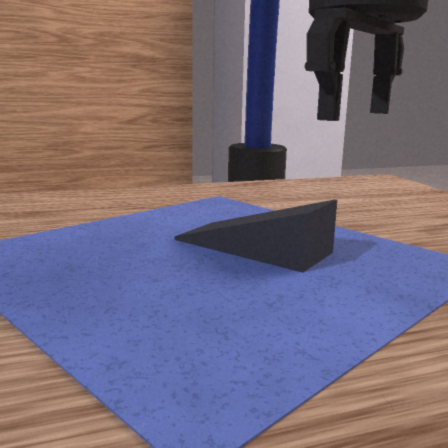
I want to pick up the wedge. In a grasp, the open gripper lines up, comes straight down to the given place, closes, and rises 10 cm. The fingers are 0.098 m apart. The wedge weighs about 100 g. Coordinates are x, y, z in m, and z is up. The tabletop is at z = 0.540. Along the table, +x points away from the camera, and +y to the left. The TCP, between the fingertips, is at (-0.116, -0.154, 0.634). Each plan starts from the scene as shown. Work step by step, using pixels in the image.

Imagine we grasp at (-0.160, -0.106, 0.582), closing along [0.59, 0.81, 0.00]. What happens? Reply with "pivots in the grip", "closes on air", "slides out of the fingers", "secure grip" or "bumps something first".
Open fingertips: (236, 187) and (364, 209)
Their height above the table: 0.042 m
Way in: clear.
Between the pads: nothing. They close 0.003 m short of it.
Answer: closes on air

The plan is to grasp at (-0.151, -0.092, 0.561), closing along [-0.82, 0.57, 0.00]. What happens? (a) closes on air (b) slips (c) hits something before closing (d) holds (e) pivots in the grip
Open fingertips: (232, 239) and (301, 209)
Their height above the table: 0.021 m
Way in: clear.
The fingers overlap it by 0.007 m from their tips.
Width at the pads: 0.047 m
Once gripped, the pads press on it head-on.
Weight: about 100 g
Center of mass: (270, 232), 0.001 m horizontally from the middle of where it's gripped
The pads can hold that.
Answer: d

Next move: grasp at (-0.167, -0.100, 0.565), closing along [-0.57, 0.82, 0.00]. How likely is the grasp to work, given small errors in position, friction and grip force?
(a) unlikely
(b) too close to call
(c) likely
Open fingertips: (226, 236) and (336, 215)
Their height above the table: 0.025 m
Way in: clear.
The fingers overlap it by 0.014 m from their tips.
Width at the pads: 0.052 m
Once gripped, the pads press on it about 15° from head-on.
Weight: about 100 g
Center of mass: (270, 232), 0.021 m horizontally from the middle of where it's gripped
The pads can hold that.
Answer: c

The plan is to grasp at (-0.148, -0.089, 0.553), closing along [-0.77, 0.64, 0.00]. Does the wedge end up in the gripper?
Open fingertips: (222, 249) and (301, 219)
Their height above the table: 0.013 m
Way in: clear.
The fingers overlap it by 0.015 m from their tips.
Width at the pads: 0.048 m
Once gripped, the pads press on it about 5° from head-on.
Weight: about 100 g
Center of mass: (270, 232), 0.003 m horizontally from the middle of where it's gripped
The pads can hold that.
Answer: Yes

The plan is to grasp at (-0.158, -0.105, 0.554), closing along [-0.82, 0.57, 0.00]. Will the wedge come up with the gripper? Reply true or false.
Open fingertips: (252, 255) and (319, 221)
Their height above the table: 0.014 m
Way in: clear.
The fingers overlap it by 0.020 m from their tips.
Width at the pads: 0.047 m
Once gripped, the pads press on it head-on.
Weight: about 100 g
Center of mass: (270, 232), 0.016 m horizontally from the middle of where it's gripped
The pads can hold that.
Answer: true

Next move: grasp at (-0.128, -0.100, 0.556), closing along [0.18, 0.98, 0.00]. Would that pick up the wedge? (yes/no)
Open fingertips: (214, 216) and (344, 225)
Their height above the table: 0.016 m
Way in: clear.
The fingers overlap it by 0.014 m from their tips.
They meet a corner or a slope.
That's too steep for friction to hold.
Answer: no
